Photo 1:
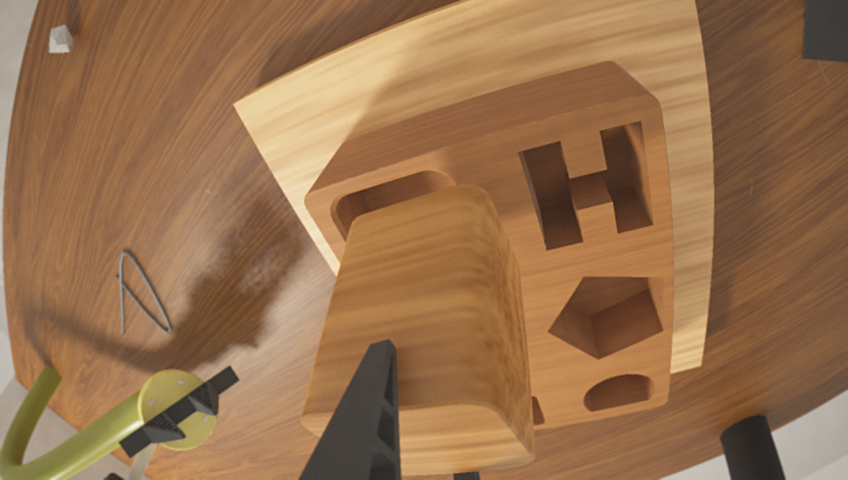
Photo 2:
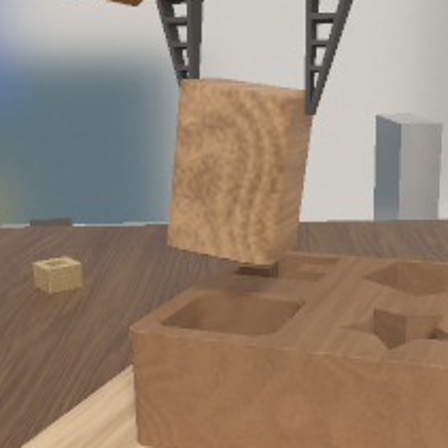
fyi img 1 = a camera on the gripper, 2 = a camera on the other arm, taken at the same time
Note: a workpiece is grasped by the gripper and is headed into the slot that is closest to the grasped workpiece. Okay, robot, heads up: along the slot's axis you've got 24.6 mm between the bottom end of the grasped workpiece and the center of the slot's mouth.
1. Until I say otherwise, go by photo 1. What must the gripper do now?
Tilt the workpiece's back end 4° left and 6° to the near side, pivoting on its leading end. Move the workpiece 12.4 mm left and 15.8 mm to the far side. Then slide it straight in.
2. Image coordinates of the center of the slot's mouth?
x=407, y=236
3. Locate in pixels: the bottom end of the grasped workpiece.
x=438, y=250
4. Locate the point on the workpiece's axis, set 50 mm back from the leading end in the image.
x=429, y=380
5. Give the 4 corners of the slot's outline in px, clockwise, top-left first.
x=326, y=202, x=443, y=166, x=485, y=269, x=379, y=291
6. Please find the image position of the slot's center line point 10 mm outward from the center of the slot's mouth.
x=403, y=251
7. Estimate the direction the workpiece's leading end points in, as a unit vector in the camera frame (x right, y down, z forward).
[0.06, -0.69, 0.72]
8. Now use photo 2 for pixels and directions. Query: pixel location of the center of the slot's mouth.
x=233, y=310
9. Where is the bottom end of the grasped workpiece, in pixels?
x=233, y=244
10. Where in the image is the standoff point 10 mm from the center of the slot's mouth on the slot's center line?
x=232, y=288
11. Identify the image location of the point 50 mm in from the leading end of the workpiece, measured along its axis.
x=245, y=133
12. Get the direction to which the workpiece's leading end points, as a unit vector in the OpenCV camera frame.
[-0.12, 0.95, 0.29]
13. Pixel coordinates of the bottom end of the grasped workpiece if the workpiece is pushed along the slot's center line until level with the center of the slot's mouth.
x=234, y=296
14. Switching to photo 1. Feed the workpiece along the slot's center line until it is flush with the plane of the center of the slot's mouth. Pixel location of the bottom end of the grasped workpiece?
x=444, y=212
